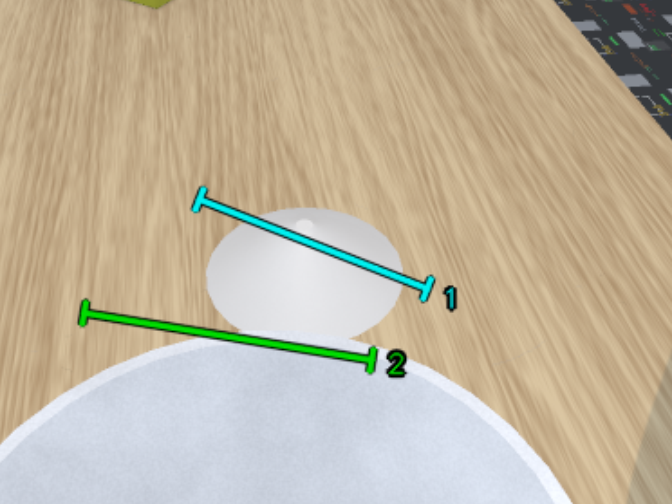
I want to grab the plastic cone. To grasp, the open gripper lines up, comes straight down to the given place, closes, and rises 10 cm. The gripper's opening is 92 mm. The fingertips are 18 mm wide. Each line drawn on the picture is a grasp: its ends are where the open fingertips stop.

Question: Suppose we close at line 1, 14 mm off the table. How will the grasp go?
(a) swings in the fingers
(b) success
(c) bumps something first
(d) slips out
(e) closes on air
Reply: d
